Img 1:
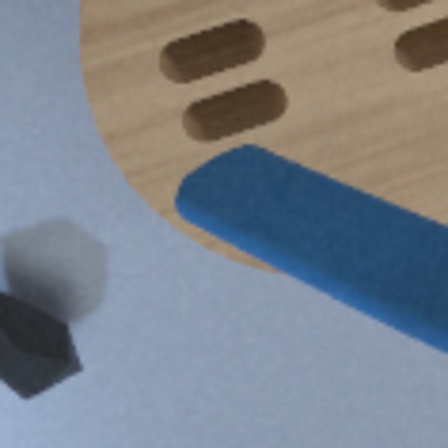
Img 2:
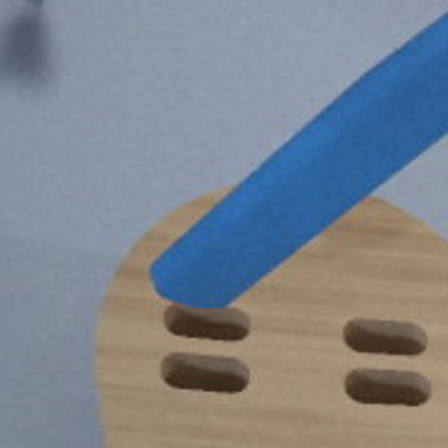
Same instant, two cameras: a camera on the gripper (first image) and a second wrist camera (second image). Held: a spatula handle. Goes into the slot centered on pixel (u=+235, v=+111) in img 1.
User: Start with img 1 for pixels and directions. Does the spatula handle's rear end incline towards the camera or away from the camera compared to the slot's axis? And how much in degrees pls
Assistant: towards, 7.0°

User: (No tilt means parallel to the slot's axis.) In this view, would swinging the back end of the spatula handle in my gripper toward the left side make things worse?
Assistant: No

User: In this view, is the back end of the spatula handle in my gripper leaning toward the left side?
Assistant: No

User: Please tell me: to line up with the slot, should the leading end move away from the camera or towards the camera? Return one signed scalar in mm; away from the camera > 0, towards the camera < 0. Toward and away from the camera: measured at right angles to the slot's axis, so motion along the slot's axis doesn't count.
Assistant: 2.1

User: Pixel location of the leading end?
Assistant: (206, 175)

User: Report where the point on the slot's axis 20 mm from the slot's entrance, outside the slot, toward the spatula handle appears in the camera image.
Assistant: (248, 172)

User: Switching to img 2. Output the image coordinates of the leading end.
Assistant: (179, 294)

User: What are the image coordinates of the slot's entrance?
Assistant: (204, 373)

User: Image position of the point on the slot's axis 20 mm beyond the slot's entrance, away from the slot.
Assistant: (208, 322)

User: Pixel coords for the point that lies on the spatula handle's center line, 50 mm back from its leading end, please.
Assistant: (357, 144)

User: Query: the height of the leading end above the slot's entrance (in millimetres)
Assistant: 23.0 mm

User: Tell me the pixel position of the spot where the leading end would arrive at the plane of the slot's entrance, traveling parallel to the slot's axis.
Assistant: (176, 354)

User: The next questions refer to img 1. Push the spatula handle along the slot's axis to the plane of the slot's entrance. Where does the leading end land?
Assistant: (195, 104)

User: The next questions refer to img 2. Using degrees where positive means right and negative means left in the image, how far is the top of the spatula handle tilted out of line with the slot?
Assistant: 26.9°

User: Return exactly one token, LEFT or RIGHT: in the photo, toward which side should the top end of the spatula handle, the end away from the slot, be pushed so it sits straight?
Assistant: LEFT

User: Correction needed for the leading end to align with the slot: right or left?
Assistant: right

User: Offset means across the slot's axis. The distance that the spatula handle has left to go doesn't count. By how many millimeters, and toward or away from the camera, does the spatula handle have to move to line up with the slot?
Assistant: 3.0 mm toward the camera.
